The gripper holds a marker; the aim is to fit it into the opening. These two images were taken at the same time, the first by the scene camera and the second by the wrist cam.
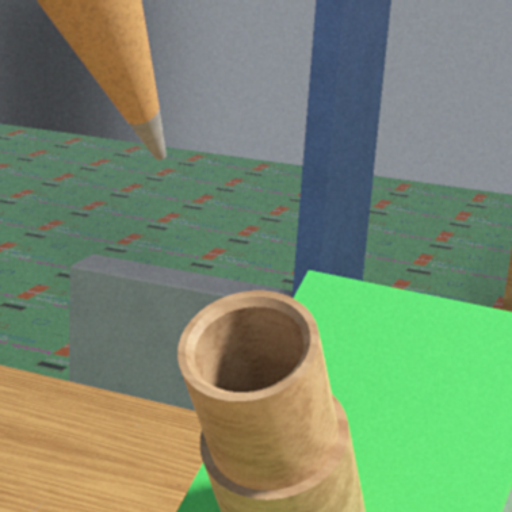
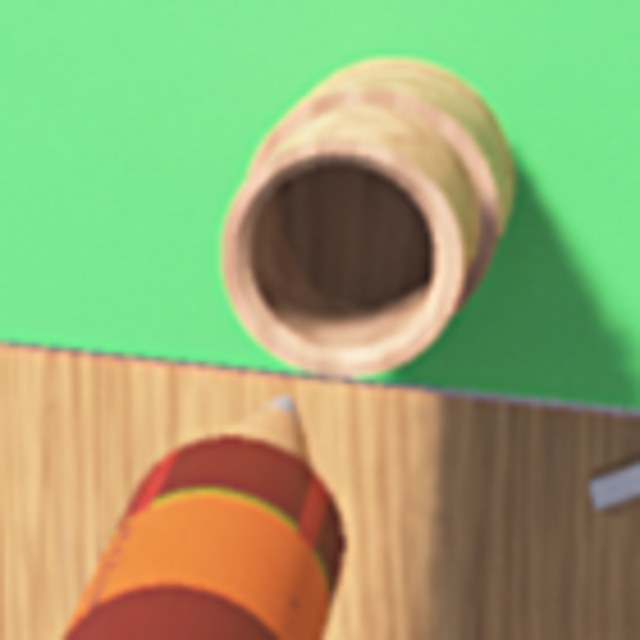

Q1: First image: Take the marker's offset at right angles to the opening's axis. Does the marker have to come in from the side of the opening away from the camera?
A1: Yes
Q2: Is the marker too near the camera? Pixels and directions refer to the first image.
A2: No
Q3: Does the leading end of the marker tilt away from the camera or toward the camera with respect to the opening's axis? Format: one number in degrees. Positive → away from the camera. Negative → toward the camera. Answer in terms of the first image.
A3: -2
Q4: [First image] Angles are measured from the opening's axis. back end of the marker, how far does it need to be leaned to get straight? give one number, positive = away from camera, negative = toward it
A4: -2°
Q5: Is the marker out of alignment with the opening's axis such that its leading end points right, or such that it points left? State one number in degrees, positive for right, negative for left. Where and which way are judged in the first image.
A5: 5
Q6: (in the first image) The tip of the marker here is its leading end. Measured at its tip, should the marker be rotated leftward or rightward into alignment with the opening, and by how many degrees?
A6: Leftward, 5°
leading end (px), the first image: (160,156)
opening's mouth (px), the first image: (247,343)
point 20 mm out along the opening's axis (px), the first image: (225,267)
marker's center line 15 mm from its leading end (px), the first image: (127,78)
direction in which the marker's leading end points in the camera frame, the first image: [0.32, 0.64, 0.70]
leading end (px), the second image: (286,405)
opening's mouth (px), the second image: (341,259)
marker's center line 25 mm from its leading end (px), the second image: (251,498)
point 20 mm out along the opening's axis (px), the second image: (317,294)
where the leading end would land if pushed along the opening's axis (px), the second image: (342,313)
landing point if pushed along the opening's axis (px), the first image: (217,339)
